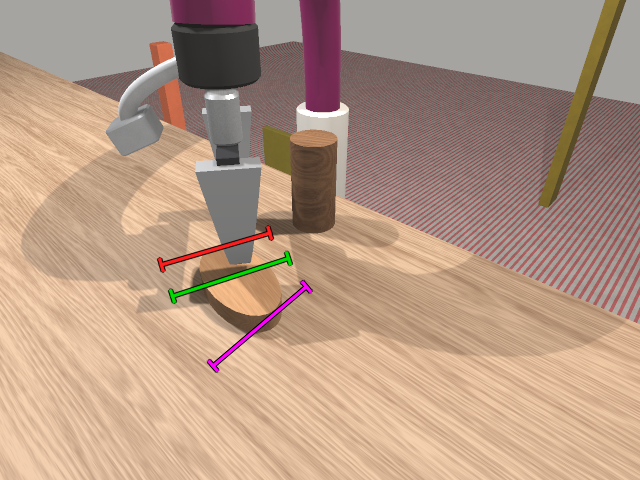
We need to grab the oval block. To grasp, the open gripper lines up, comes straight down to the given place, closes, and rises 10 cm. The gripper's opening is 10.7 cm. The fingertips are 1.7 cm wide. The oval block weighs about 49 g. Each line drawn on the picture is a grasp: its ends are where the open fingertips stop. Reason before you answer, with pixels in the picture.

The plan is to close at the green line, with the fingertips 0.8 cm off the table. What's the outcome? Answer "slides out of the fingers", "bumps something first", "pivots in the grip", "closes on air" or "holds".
Open fingertips: (172, 296) and (288, 258)
Way in: clear.
The fingers overlap it by 1.0 cm from their tips.
Width at the pads: 5.4 cm
Once gripped, the pads press on it head-on.
Weight: about 49 g
Center of mass: (239, 284), 1.4 cm horizontally from the middle of where it's gripped
The pads can hold that.
Answer: holds
